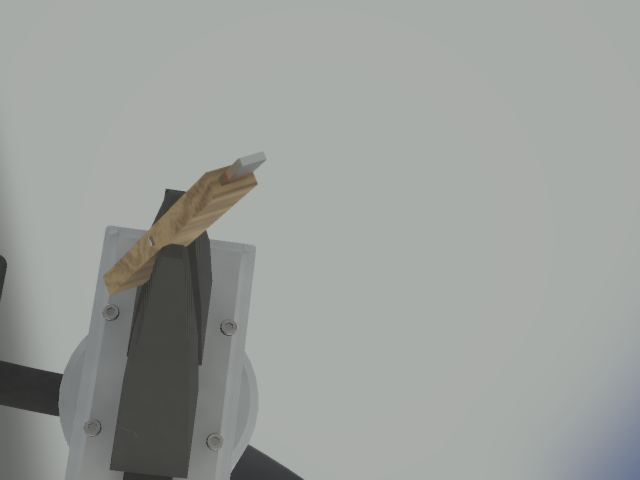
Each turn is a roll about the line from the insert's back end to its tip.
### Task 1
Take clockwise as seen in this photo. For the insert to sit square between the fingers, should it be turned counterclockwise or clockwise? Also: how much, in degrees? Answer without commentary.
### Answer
31 degrees clockwise
